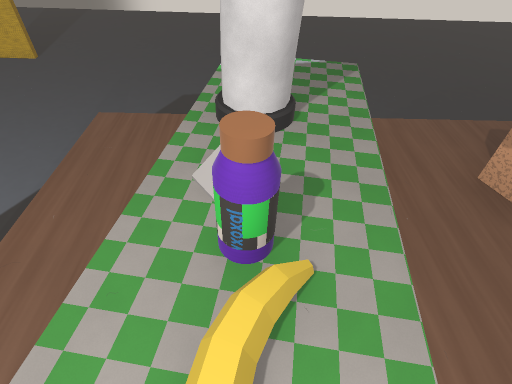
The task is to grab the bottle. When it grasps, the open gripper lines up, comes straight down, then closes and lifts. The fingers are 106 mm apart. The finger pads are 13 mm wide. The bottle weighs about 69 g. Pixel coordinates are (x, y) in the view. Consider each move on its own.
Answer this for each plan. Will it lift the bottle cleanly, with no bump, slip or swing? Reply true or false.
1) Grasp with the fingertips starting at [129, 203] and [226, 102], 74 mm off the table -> false
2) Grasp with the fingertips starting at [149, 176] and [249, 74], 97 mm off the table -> false
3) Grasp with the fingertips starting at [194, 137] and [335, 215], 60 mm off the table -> true
